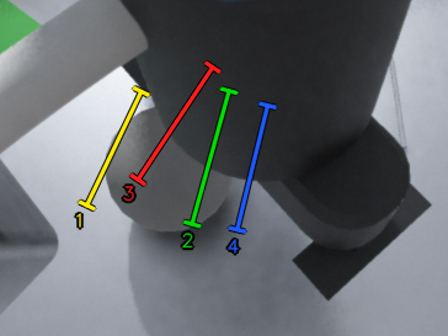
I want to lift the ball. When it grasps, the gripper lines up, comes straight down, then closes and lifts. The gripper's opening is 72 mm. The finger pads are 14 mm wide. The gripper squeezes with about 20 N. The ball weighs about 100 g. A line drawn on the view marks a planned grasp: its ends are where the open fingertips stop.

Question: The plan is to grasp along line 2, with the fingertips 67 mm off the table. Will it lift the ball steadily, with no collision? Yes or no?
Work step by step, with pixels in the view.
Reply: Open fingertips: [192, 224] and [229, 90]
Way in: clear.
Between the pads: nothing. They close 5 mm short of it.
Answer: No
